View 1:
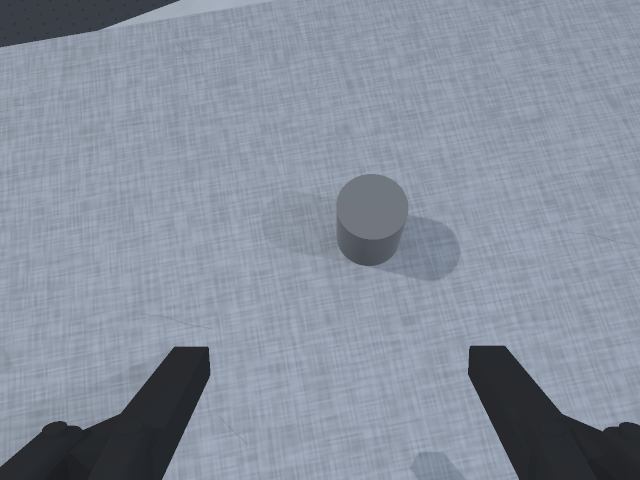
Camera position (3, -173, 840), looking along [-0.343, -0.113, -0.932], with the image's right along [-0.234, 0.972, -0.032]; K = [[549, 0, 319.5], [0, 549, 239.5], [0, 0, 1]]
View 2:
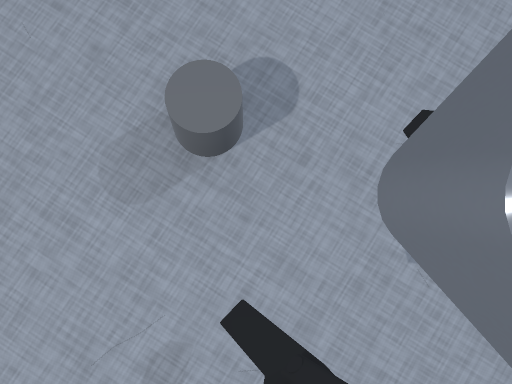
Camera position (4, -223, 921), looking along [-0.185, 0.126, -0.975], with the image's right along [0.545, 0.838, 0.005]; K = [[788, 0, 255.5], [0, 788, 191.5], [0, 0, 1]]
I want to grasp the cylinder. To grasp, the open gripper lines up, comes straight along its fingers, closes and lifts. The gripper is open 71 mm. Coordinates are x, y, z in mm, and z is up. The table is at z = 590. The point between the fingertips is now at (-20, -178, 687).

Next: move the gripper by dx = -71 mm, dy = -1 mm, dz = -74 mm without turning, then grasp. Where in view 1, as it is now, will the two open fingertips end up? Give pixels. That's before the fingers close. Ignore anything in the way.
(291, 230) and (452, 229)

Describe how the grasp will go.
It's held firmly, and lifts cleanly.

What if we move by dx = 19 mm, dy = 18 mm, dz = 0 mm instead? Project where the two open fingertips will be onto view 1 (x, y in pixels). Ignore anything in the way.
(252, 451) and (528, 452)
